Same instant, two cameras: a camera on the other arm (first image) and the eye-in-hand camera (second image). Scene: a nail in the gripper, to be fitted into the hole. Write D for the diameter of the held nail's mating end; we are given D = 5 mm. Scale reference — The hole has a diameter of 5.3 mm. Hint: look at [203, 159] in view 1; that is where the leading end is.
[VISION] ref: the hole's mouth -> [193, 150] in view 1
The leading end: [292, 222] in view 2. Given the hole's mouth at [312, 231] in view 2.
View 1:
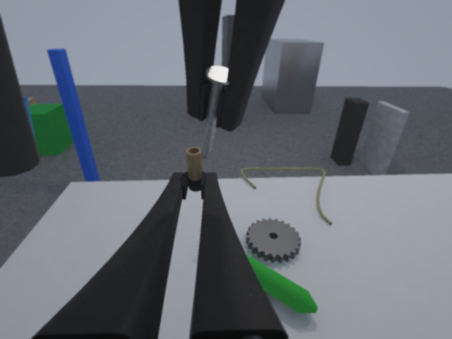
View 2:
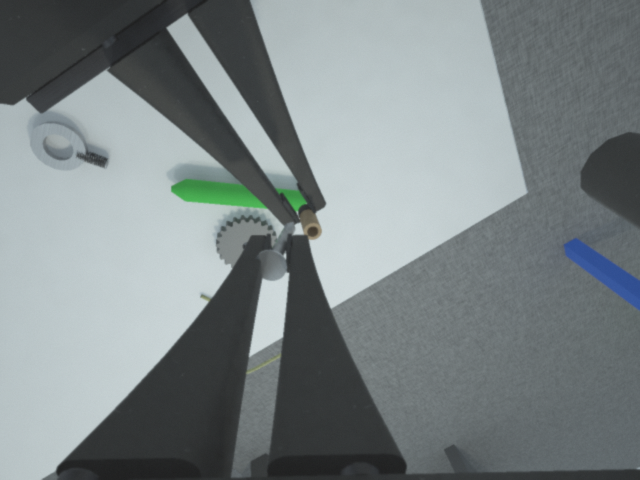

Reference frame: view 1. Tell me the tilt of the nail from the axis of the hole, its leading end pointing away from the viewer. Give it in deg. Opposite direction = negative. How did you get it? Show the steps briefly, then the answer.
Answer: If it were straight, the nail would be seen about 57° from end-on
It's seen about 45° from end-on
Its back end leans 57 - 45 = 12° toward the viewer, so its leading end points away from the viewer
So: +12
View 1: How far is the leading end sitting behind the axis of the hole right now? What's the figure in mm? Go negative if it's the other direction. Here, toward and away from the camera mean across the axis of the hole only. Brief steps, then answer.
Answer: View 1: leading end at [203, 159], hole at [193, 150]
View 2: leading end at [292, 222], hole at [312, 231]
Let g be the gap along the axis, d the offset away from view 1's camera, and s the offset to the right in view 1
s ≈ 4.6 mm
In view 1 it looks -4.6 mm out along the axis: 0.86 g + 0.52 d - 0.01 s = -4.6
In view 2 it looks -6.6 mm out along the axis: 0.45 g + 0.85 d + 0.26 s = -6.6
Solving: g = 0.4 mm, d = -9.4 mm
So: -9.4
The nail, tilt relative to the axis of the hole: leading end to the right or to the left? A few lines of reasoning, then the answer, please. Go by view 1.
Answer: Leading end at [203, 159]
30 mm back along its center line: [214, 107]
If it were straight, that would be at [201, 99]
The difference has a component of 12.0 px to the right
At about 2.47 px/mm, that's 12.0 / 2.47 = 4.9 mm
Its back end leans asin(4.9 / 30) = 9° that way, so its leading end points to the left
So: Left
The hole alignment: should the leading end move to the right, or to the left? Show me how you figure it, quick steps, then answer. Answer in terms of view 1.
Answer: Leading end at [203, 159], hole at [193, 150]
Gap along the axis ≈ 0.4 mm
Pushed straight in, it lands at [203, 160]
Its miss has a component of 9.2 px to the right
Scale that way ≈ 2.02 px/mm
Offset = 9.2 / 2.02 = 4.6 mm
So: Left
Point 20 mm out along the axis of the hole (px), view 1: [191, 113]
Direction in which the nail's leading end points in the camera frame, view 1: [-0.20, 0.65, 0.73]
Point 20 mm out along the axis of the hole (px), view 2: [319, 252]
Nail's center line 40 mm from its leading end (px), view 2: [273, 260]
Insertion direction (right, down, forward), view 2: [-0.15, -0.46, 0.87]
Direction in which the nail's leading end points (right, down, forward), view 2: [0.11, -0.38, 0.92]
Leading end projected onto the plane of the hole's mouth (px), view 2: [292, 222]
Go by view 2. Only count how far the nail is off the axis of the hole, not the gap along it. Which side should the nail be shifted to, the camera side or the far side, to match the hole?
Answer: The far side, 7.2 mm.
